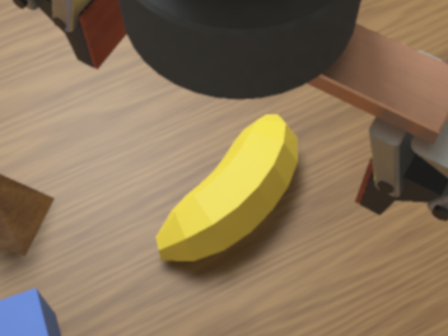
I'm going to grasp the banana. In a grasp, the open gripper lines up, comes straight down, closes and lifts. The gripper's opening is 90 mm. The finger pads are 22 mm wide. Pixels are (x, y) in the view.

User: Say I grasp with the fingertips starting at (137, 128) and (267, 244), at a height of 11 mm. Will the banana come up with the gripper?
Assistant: Yes
